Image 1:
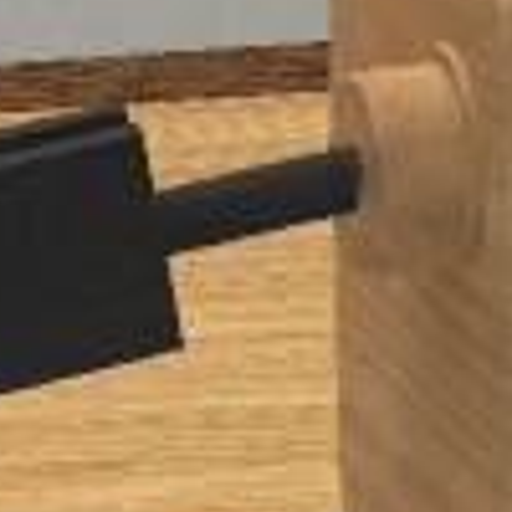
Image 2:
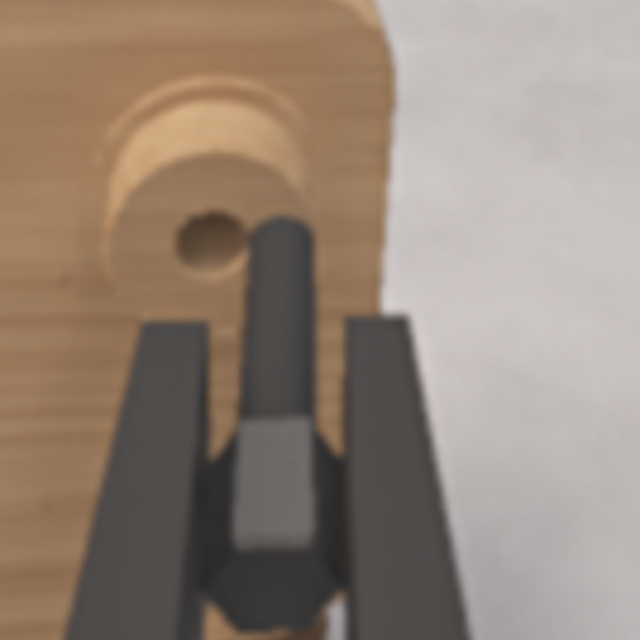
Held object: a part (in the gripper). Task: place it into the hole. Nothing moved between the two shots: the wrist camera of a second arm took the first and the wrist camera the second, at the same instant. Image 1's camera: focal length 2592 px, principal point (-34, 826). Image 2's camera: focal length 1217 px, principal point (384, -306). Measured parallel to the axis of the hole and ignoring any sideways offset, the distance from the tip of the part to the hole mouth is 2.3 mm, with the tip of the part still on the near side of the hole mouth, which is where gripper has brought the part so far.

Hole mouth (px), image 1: (353, 176)
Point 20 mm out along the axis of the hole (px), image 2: (214, 395)
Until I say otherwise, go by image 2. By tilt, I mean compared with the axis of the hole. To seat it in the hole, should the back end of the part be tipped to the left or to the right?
right
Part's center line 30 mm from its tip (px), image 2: (273, 545)
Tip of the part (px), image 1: (349, 179)
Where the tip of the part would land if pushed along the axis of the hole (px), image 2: (280, 229)
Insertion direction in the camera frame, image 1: [0.99, -0.13, 0.09]
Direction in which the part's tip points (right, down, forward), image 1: [0.97, -0.22, -0.05]
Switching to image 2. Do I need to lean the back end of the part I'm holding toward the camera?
Yes.
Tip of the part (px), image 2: (281, 243)
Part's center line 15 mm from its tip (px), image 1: (202, 213)
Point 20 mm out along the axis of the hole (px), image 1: (163, 198)
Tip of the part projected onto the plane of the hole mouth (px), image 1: (371, 176)
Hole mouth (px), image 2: (210, 244)
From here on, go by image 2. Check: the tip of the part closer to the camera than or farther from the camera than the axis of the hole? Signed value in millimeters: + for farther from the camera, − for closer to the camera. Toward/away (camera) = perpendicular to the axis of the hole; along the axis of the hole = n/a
-1
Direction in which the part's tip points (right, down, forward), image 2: [-0.06, -0.31, 0.95]
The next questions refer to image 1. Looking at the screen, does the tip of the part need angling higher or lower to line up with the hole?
Lower
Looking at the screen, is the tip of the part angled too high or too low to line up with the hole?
Too high
